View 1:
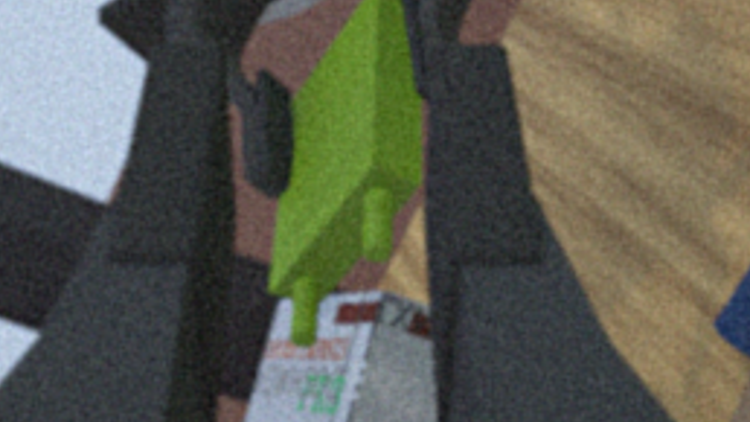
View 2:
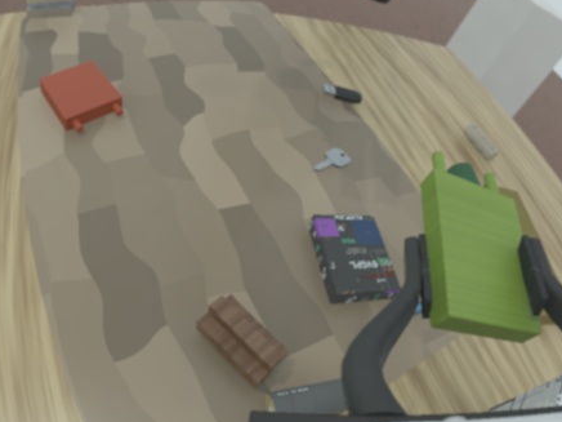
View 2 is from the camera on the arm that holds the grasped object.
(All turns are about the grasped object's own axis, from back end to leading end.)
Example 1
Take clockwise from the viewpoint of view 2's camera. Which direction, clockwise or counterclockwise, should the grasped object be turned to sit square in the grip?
counterclockwise
